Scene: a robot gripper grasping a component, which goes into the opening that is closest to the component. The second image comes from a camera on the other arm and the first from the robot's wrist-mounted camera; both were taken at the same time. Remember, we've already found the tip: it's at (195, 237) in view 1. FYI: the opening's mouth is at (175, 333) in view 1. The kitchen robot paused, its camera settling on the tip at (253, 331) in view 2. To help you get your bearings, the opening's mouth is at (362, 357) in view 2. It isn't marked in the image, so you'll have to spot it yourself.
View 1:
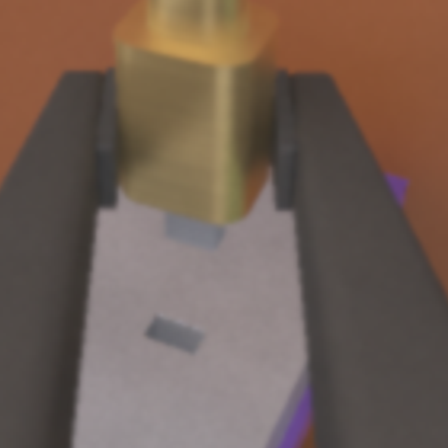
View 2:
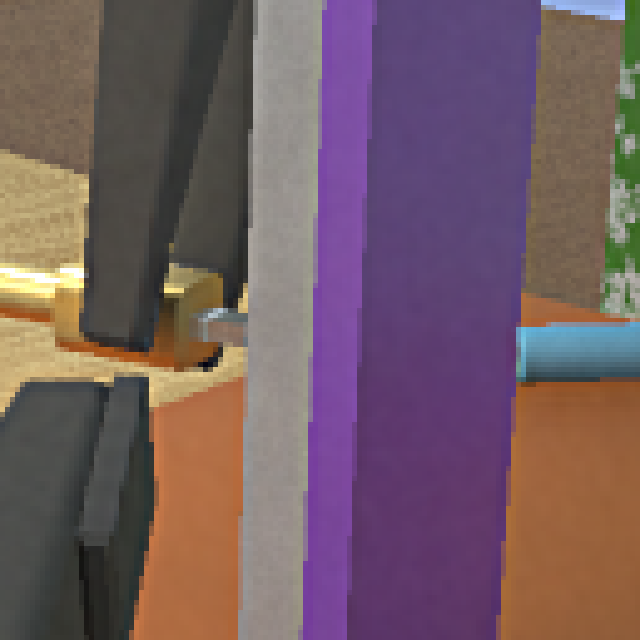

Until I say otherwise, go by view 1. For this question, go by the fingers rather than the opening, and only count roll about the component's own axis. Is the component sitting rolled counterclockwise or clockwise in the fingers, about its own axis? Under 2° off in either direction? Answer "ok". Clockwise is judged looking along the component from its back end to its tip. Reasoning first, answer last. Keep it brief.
Across its tip, its midline runs from (170, 229) to (220, 244)
Square in the fingers, that would run from (167, 236) to (222, 237)
So it's rolled about 22° clockwise
So: clockwise
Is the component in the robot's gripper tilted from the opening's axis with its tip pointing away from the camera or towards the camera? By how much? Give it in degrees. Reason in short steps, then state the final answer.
Tip at (195, 237)
20 mm back along its center line: (196, 88)
If it were straight, that would be at (203, 89)
The difference has a component of 1.5 px away from the camera
At about 5.64 px/mm, that's 1.5 / 5.64 = 0.3 mm
Its back end leans asin(0.3 / 20) = 1° that way, so its tip points towards the camera
So: towards, 1°
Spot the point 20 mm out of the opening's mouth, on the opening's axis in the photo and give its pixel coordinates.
(180, 214)
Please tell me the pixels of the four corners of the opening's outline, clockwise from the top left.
(156, 314), (207, 332), (194, 353), (142, 335)
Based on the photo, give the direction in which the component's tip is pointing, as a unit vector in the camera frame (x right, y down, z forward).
[-0.01, 0.85, 0.53]
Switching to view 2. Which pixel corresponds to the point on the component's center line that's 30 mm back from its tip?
(63, 298)
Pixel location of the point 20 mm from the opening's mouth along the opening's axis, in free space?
(230, 332)
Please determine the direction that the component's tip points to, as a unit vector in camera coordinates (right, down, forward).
[0.93, 0.16, -0.33]
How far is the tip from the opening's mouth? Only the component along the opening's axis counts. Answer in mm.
17.4 mm
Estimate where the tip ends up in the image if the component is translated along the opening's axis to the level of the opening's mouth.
(368, 353)
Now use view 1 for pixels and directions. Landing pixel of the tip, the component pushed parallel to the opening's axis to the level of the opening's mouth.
(189, 339)
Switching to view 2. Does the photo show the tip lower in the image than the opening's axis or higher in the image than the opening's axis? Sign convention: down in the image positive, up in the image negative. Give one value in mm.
-0.8
